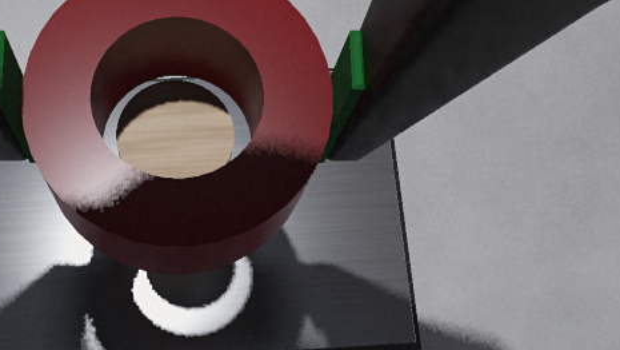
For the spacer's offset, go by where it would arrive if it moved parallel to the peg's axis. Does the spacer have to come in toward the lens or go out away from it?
out
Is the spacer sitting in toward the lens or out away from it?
in
